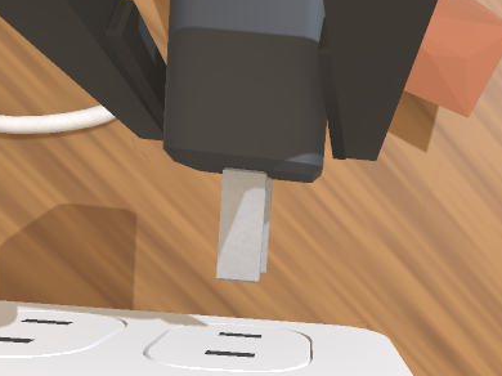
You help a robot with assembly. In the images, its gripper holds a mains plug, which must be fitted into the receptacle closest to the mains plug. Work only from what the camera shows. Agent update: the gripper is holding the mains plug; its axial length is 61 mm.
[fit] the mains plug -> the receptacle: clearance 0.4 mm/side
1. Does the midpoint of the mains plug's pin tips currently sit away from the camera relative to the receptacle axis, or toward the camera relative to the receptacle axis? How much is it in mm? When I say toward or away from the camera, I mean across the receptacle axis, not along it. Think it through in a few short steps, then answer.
Tip at [243, 276], receptacle at [235, 343]
Gap along the axis ≈ 10.4 mm
Pushed straight in, it lands at [239, 338]
Its miss has a component of 5.8 px away from the camera
Scale that way ≈ 1.44 px/mm
Offset = 5.8 / 1.44 = 4.0 mm
Answer: 4.0 mm away
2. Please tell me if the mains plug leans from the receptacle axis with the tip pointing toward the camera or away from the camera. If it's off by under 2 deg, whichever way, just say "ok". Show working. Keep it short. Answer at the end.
If it were straight, the mains plug would be seen about 83° from end-on
It's seen about 83° from end-on
Its back end leans 83 - 83 = 0°
Answer: ok
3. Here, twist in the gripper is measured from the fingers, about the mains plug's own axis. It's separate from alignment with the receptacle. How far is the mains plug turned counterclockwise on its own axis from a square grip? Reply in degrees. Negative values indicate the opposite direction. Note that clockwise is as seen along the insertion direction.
10
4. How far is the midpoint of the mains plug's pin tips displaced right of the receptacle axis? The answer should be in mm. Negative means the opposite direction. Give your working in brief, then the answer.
Tip at [243, 276], receptacle at [235, 343]
Gap along the axis ≈ 10.4 mm
Pushed straight in, it lands at [239, 338]
Its miss has a component of 2.9 px right
Scale that way ≈ 6.3 px/mm
Offset = 2.9 / 6.3 = 0.5 mm
Answer: 0.5
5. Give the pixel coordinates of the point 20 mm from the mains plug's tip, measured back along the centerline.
[251, 152]
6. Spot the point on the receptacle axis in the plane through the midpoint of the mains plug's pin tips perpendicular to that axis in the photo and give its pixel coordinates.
[240, 279]
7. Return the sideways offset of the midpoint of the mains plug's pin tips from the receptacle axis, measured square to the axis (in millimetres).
4.1
